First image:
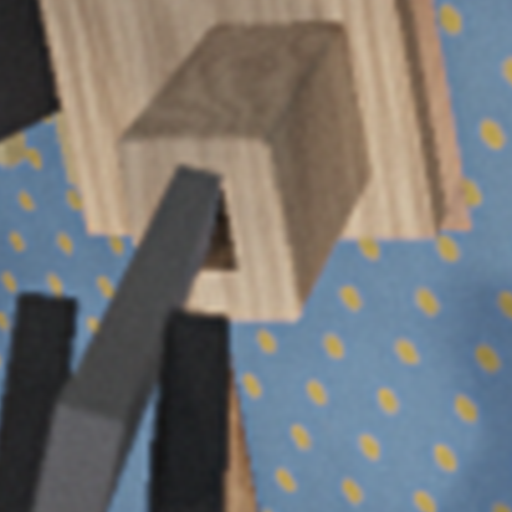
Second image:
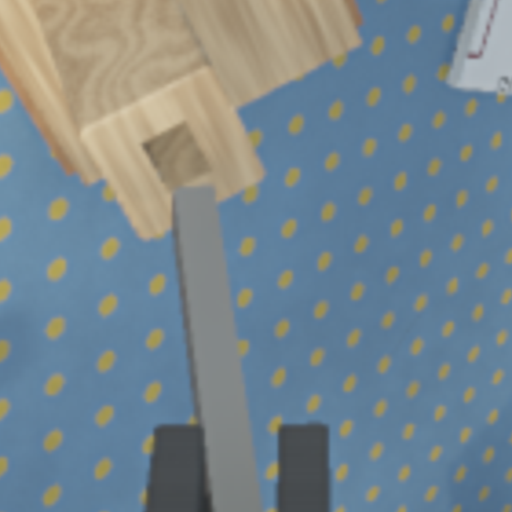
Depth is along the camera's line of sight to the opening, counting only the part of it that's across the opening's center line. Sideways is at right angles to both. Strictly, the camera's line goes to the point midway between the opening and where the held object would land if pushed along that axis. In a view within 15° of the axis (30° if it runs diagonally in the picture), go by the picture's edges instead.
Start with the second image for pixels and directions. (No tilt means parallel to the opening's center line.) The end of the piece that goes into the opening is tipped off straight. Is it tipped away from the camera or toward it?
toward
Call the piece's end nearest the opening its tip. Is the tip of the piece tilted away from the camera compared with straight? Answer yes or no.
no
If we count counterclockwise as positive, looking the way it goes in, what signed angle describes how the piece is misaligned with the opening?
-20°
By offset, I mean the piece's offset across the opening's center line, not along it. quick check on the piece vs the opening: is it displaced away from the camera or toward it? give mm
away from the camera, 4.9 mm
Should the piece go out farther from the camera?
No
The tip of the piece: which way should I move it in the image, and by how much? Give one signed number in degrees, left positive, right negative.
13°
